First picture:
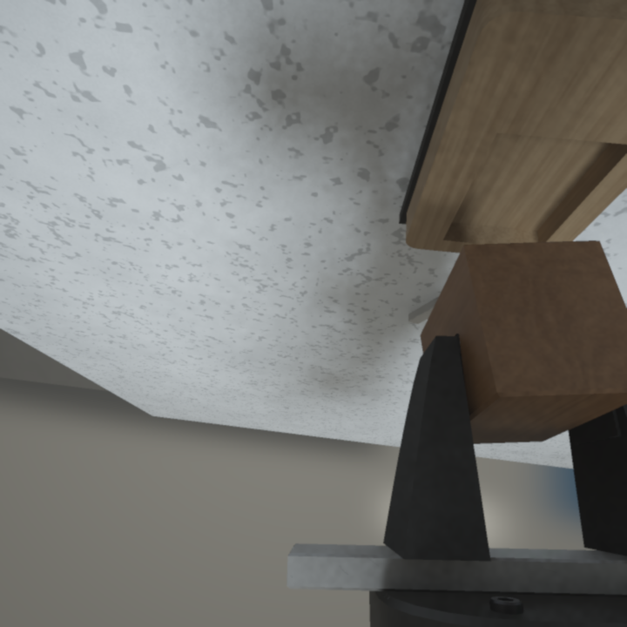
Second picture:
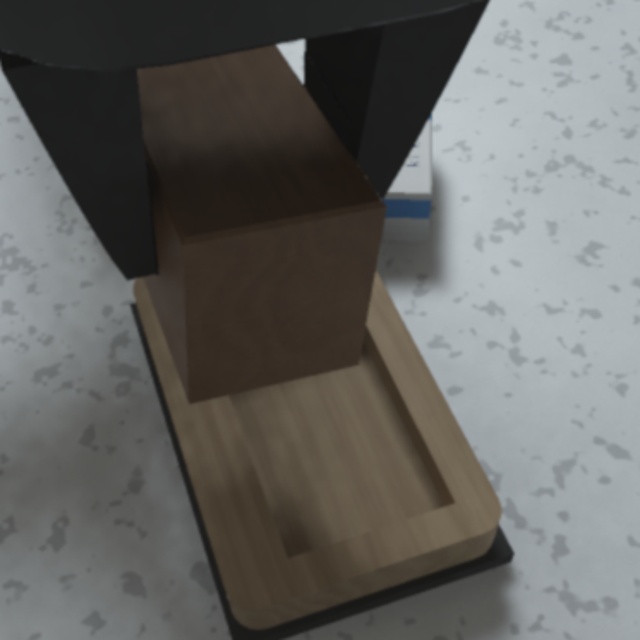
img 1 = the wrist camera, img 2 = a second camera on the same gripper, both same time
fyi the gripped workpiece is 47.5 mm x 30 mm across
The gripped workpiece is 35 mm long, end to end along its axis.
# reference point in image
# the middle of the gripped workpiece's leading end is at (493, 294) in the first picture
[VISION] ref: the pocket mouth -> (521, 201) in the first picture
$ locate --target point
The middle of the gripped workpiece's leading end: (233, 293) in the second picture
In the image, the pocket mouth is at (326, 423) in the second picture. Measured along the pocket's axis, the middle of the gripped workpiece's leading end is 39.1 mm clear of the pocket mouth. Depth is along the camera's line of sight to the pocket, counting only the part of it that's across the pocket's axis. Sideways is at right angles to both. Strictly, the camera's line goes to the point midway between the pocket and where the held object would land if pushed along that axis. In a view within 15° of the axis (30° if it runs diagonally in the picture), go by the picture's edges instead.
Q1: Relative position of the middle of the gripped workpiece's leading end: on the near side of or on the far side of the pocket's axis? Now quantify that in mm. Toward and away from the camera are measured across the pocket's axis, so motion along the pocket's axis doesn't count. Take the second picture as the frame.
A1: Far side, 5.9 mm
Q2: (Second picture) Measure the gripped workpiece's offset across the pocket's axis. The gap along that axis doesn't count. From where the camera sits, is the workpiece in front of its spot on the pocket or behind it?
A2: behind
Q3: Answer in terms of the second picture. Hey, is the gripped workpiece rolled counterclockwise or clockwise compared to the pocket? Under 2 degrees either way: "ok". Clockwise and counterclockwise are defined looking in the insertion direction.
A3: ok
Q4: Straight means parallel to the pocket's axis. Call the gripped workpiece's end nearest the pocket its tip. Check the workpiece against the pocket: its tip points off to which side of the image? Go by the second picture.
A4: Left
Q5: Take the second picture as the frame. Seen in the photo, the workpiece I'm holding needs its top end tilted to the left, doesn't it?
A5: Yes
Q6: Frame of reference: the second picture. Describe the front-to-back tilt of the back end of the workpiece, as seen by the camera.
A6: Leaning away from the camera
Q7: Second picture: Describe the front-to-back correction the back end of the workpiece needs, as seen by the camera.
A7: Leaning toward the camera
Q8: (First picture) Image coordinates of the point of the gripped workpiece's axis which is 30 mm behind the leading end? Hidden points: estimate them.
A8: (520, 404)
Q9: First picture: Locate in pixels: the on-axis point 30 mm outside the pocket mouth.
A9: (527, 284)
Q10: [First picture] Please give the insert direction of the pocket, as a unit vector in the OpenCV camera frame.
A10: [0.12, -0.92, 0.38]
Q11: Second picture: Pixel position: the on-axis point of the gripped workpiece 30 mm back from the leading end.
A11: (235, 153)
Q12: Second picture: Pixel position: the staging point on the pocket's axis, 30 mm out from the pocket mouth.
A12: (323, 340)
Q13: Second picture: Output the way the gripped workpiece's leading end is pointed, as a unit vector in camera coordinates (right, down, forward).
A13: [-0.02, 0.65, 0.76]
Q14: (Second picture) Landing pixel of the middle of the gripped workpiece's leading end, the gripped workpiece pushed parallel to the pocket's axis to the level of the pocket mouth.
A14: (252, 408)
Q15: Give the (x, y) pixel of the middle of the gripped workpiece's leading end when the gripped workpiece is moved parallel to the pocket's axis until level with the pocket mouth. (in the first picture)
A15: (488, 177)
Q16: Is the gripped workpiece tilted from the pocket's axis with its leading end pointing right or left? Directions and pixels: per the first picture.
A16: Left
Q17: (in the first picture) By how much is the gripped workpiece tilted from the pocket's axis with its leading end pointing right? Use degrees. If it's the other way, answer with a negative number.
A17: -10
